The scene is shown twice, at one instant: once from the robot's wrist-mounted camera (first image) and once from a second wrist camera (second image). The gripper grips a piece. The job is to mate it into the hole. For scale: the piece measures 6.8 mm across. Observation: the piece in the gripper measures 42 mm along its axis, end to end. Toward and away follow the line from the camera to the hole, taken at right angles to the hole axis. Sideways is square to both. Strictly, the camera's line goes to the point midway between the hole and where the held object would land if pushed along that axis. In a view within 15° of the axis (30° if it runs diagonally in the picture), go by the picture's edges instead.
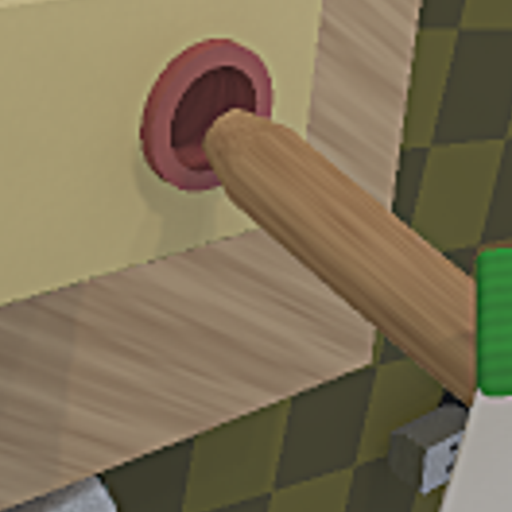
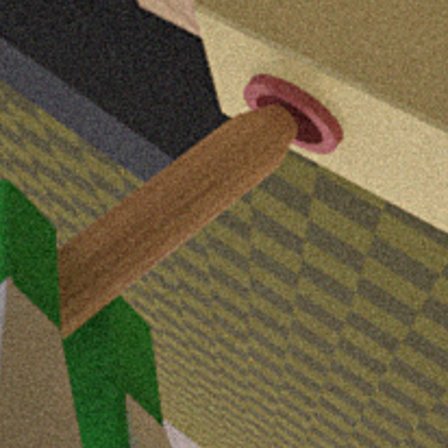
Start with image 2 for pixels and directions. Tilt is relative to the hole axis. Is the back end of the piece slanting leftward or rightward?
It slants leftward.

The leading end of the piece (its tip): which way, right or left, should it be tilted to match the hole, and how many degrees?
Left, 14°

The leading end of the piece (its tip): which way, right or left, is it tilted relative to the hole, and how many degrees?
Right, 14°

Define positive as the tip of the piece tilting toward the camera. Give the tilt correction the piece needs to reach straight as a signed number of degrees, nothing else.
15

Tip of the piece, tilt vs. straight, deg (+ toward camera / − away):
-15°

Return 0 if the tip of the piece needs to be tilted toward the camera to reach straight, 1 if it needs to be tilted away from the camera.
0
